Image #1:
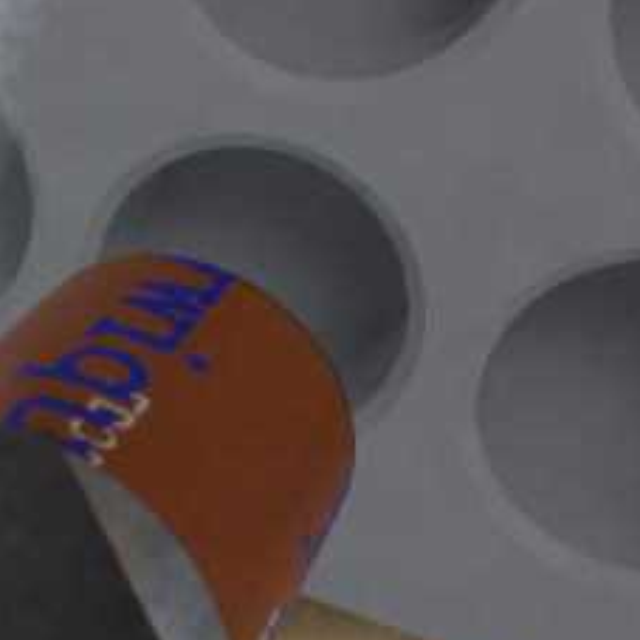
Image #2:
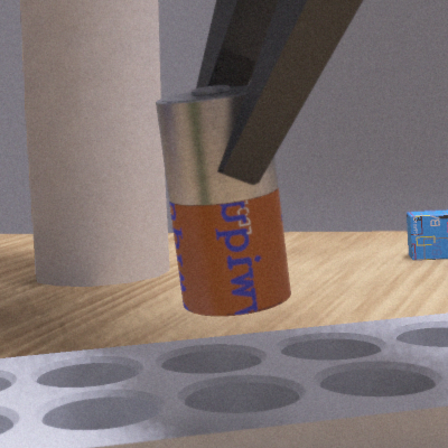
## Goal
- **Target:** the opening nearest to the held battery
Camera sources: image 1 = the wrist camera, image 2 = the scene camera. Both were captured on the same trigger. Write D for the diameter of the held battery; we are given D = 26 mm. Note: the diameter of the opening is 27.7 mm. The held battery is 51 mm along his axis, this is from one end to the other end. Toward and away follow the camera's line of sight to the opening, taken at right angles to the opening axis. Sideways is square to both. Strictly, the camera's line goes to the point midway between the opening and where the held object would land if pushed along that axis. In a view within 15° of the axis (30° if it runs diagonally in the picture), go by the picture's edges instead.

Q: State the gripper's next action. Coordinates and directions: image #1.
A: Tilt the held battery's tail end 3 degrees to the right and 6 degrees nearer to the camera, pivoting on its tip. Then slide it straight in.
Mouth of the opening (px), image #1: (241, 304)
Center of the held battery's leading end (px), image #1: (176, 418)
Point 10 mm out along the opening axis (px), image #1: (214, 347)
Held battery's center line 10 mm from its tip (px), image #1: (124, 485)
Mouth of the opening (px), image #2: (241, 392)
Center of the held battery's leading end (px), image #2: (237, 299)
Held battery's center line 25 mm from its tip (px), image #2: (224, 198)
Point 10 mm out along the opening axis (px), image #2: (238, 352)
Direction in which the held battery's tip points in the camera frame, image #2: [0.14, 0.98, 0.15]
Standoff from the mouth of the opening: 22.8 mm
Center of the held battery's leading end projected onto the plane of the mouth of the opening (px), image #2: (242, 392)
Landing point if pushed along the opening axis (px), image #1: (243, 308)
